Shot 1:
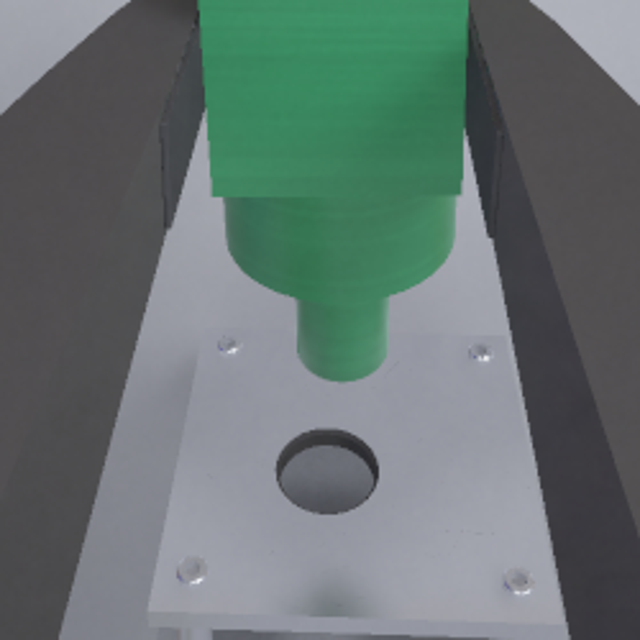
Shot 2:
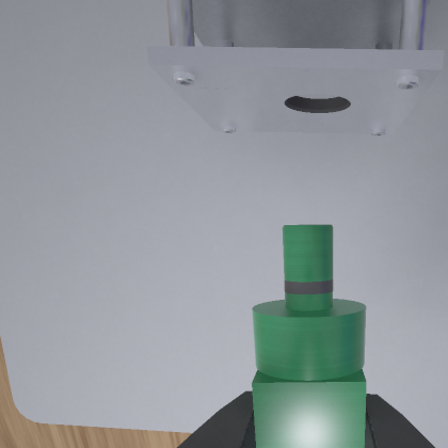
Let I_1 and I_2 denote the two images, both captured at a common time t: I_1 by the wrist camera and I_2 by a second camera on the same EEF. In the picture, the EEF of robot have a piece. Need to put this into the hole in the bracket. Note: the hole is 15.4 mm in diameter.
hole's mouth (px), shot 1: (327, 469)
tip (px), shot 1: (342, 349)
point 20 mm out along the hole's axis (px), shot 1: (329, 371)
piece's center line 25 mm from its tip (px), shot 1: (340, 205)
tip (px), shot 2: (307, 224)
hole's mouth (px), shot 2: (317, 104)
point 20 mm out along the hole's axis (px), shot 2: (315, 191)
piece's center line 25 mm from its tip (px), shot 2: (309, 318)
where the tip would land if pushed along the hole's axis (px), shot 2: (309, 98)
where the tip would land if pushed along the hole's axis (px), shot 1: (338, 494)
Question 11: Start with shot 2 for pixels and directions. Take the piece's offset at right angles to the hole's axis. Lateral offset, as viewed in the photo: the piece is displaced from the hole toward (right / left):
Left
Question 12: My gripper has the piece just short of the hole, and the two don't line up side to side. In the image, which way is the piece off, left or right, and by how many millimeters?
Left, 2 mm
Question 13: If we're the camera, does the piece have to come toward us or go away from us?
away from us
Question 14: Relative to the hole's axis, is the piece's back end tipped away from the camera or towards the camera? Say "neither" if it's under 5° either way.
neither
